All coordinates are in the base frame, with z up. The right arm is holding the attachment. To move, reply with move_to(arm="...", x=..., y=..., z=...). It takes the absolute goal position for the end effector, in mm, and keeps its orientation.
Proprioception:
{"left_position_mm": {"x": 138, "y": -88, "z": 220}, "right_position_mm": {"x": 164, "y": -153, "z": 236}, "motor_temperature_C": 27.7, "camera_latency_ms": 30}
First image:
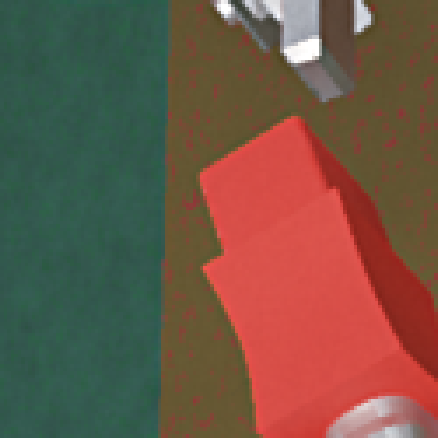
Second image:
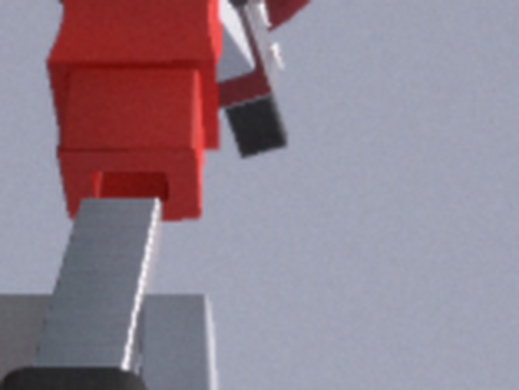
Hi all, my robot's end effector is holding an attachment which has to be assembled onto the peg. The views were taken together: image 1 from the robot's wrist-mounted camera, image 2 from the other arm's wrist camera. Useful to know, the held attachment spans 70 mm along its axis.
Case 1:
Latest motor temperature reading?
27.7 C

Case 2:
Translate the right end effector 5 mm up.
move_to(arm="right", x=164, y=-153, z=241)
